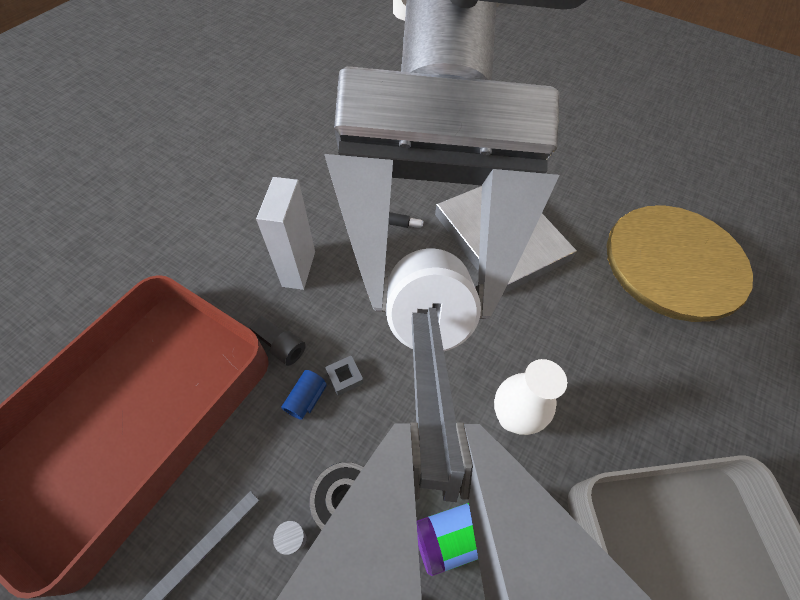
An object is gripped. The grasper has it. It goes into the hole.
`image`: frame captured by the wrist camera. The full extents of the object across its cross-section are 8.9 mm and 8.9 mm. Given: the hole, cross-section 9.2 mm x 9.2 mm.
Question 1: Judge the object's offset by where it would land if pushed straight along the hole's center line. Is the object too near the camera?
Yes
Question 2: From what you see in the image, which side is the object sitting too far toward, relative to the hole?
The left
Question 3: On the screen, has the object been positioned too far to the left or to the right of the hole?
It has been positioned too far to the left.
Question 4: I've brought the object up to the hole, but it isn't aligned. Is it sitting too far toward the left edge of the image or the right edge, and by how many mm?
The left edge, 2 mm
